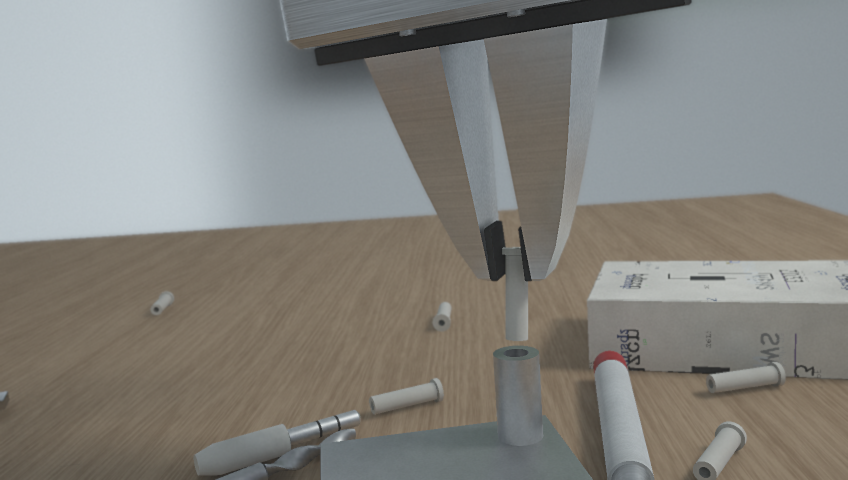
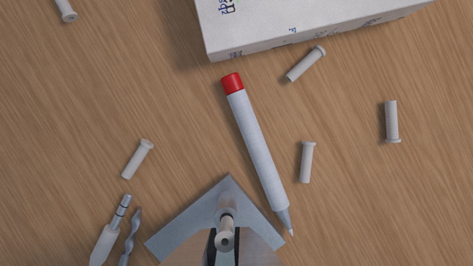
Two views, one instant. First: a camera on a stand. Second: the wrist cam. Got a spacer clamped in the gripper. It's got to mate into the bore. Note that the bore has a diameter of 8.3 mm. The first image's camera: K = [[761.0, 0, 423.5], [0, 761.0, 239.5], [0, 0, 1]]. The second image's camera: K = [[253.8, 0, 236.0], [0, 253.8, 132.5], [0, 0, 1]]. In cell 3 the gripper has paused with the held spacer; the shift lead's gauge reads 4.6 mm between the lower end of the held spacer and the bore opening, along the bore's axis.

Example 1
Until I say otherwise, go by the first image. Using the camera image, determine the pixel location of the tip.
[516, 339]

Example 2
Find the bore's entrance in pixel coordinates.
[515, 352]

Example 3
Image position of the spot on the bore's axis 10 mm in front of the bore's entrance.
[514, 323]

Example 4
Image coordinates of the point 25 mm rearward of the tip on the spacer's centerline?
[516, 262]

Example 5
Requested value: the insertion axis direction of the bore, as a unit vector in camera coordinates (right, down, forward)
[0.07, 0.98, 0.18]

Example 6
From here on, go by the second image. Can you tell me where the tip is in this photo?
[226, 222]

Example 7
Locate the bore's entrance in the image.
[226, 219]

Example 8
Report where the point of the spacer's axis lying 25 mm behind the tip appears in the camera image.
[225, 238]

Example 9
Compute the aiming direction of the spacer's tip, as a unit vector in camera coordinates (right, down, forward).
[-0.01, 0.04, 1.00]

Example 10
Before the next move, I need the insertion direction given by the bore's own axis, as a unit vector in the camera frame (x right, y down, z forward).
[-0.02, -0.11, 0.99]

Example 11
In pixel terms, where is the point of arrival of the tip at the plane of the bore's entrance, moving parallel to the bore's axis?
[227, 218]

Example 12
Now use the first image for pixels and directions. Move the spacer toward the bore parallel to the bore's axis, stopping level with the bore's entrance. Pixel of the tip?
[517, 352]

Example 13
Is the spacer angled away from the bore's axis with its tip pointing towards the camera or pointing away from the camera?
Towards

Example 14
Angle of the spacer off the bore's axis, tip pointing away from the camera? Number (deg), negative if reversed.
-8.1

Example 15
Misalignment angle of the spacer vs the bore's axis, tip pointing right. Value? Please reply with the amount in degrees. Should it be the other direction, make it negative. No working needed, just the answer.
-3.2

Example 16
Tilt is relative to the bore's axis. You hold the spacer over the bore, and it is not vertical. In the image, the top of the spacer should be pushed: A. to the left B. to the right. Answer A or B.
A
